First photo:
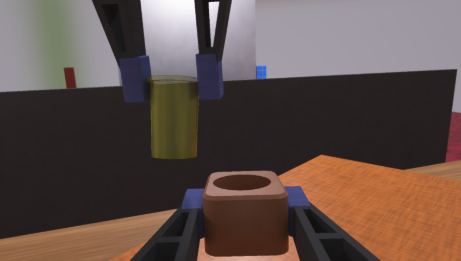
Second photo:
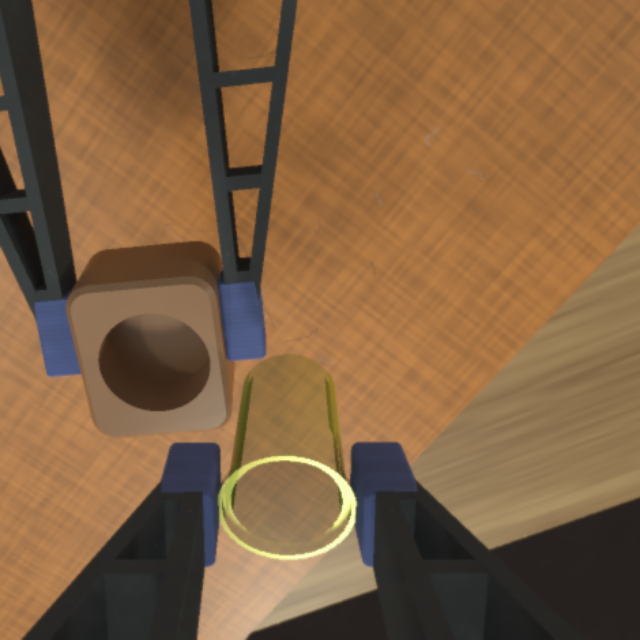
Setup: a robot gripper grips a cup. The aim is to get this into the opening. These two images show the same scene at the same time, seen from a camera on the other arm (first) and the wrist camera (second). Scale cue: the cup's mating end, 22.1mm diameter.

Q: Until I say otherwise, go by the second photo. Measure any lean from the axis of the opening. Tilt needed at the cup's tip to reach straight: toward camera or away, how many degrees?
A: Away, 4°

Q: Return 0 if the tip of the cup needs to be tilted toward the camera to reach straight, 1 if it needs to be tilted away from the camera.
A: 1

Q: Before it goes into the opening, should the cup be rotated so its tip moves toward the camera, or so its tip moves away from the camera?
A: It should be rotated so its tip moves away from the camera.

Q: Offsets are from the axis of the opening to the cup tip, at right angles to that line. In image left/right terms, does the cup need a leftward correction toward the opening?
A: Yes

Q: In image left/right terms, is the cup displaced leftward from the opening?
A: No

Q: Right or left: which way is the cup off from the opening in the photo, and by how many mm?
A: Right, 33.3 mm

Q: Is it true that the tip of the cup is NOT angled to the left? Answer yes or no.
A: yes
